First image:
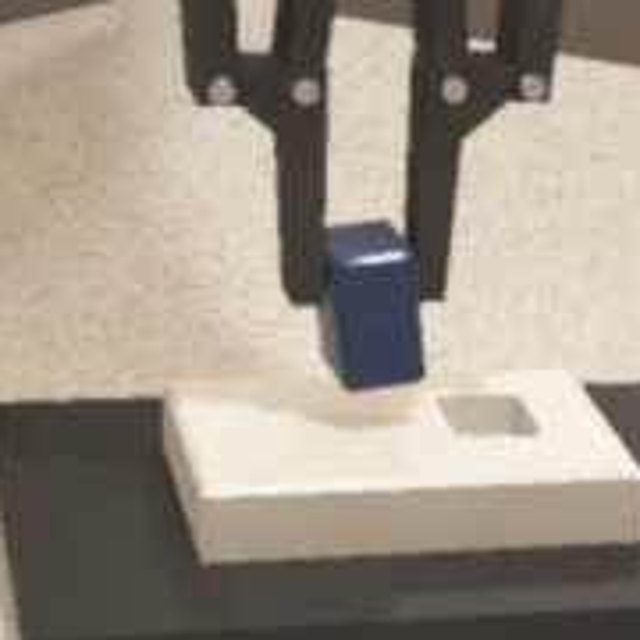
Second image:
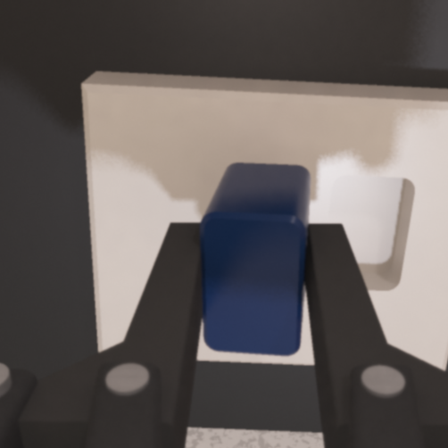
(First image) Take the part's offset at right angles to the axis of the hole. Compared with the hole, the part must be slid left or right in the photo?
Right
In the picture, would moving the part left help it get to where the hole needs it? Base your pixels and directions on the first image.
No
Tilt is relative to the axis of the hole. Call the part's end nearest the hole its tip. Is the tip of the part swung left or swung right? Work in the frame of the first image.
It's swung right.
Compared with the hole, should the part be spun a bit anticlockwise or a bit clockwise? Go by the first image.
clockwise
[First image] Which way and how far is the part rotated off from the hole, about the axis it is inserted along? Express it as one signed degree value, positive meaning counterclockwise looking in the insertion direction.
+3°
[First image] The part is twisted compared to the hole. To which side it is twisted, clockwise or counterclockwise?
Counterclockwise
